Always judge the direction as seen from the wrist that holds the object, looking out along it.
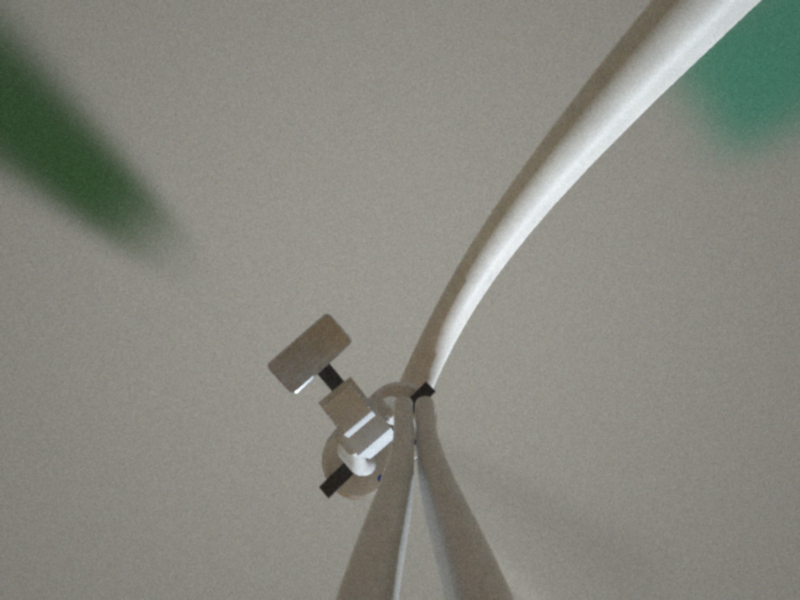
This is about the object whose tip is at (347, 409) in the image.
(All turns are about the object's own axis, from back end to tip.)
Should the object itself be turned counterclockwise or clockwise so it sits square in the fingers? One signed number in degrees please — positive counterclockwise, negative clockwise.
-4.3
